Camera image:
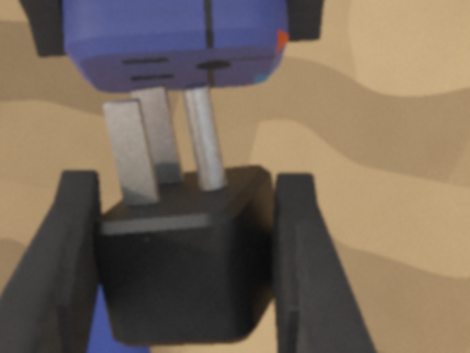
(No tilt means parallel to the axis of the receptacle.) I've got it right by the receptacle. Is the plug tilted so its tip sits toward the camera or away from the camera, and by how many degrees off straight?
Tip toward the camera, 19.0°

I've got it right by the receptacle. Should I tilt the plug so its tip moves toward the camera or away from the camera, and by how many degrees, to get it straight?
Tip away from the camera, 19.0°

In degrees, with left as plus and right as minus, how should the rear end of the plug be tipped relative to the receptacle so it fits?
+8.0°

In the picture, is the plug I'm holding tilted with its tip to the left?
Yes

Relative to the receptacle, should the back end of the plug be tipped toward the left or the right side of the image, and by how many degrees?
Toward the left side, 8.0 degrees

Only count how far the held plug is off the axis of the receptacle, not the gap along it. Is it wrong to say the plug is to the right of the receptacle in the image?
Yes

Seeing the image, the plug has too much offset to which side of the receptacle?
The left
